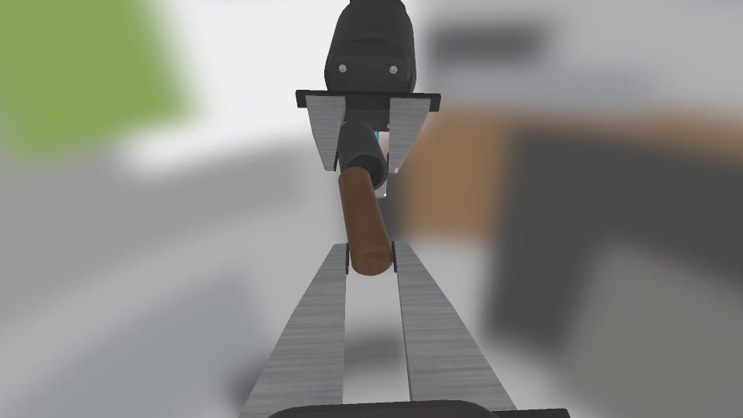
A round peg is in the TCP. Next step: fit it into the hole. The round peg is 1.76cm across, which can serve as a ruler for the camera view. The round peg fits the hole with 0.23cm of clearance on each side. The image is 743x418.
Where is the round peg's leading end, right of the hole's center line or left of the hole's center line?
left
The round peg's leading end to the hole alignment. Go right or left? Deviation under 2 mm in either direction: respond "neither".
right
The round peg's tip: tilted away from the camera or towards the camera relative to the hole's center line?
towards
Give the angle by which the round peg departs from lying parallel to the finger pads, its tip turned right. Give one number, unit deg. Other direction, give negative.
-7
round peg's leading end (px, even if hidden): (353, 178)
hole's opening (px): (364, 172)
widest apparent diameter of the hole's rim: 40 px
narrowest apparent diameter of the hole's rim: 35 px
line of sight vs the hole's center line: 29°
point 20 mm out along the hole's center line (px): (370, 191)
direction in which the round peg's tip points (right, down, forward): [-0.16, -0.60, 0.78]
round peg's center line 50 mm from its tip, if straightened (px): (366, 234)
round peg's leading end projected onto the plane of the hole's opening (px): (352, 174)
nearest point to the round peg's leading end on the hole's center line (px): (366, 177)
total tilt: 3°
